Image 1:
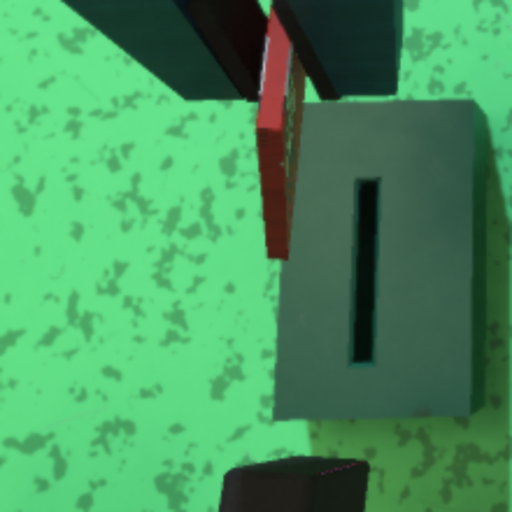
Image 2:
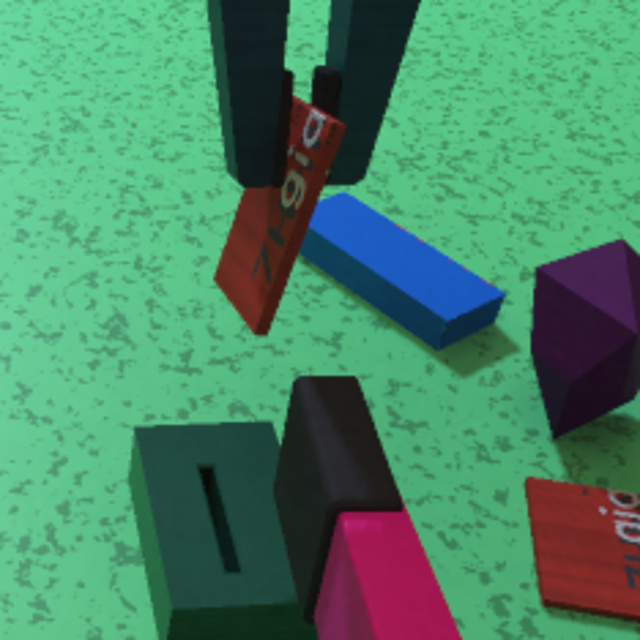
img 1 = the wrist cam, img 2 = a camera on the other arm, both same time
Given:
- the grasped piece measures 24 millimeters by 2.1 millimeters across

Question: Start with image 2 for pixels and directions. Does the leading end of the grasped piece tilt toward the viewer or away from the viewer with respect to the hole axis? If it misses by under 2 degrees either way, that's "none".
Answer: Toward

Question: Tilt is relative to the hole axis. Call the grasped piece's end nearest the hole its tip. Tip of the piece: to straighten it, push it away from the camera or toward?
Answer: Away

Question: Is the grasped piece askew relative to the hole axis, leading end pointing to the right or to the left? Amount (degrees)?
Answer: 9 degrees left

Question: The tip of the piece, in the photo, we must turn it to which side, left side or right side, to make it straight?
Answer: right

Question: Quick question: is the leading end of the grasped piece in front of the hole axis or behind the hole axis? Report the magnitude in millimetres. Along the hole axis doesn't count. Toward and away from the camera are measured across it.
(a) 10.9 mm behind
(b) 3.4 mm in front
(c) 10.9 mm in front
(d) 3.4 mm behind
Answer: a
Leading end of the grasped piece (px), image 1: (289,153)
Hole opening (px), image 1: (364,270)
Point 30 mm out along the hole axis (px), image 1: (301,263)
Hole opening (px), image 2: (219,516)
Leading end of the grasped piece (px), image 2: (238,307)
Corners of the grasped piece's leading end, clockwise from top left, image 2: (212,280), (224,282), (266,337), (253,335)
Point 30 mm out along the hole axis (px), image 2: (245,388)
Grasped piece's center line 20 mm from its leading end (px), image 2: (281,185)
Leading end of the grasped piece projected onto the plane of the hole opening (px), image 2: (208,469)
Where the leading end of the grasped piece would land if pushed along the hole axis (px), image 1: (368,187)
